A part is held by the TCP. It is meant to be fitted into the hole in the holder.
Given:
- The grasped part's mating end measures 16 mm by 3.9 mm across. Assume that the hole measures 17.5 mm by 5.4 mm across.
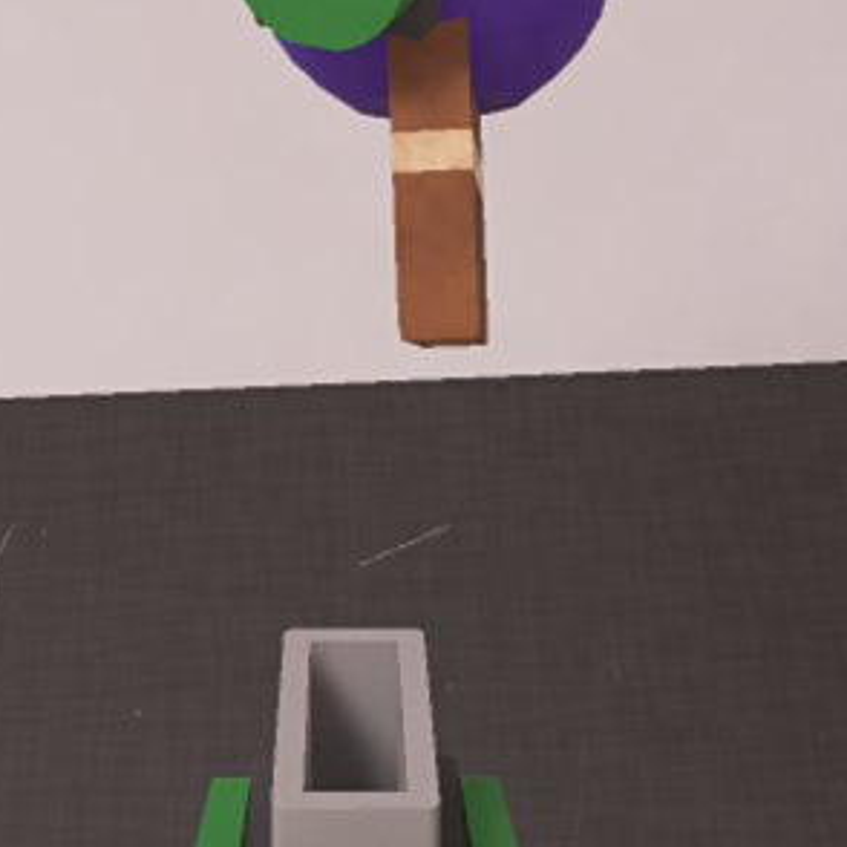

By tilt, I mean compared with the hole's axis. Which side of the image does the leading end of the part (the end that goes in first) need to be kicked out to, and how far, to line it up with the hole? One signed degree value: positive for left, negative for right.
2.1°
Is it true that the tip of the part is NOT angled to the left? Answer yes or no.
yes
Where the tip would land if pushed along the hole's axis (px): (444, 697)
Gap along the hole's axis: 21 mm
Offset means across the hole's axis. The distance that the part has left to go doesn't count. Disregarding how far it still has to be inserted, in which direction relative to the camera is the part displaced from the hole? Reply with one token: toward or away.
away
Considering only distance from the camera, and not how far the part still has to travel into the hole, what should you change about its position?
Move it closer to the camera
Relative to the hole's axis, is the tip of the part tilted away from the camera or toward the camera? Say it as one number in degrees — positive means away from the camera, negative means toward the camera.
-18.4
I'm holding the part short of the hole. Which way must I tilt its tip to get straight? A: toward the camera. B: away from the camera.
B
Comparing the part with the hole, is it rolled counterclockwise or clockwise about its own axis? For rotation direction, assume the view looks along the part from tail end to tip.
Clockwise
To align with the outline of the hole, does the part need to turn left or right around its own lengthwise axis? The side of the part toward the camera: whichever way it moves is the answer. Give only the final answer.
Right
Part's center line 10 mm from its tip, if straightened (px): (449, 157)
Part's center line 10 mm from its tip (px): (440, 156)
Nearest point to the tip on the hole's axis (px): (351, 351)
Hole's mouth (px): (354, 710)
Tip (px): (447, 343)
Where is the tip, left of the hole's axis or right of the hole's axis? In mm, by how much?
5 mm right
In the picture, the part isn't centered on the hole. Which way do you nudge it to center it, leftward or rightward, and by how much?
Leftward, 5 mm
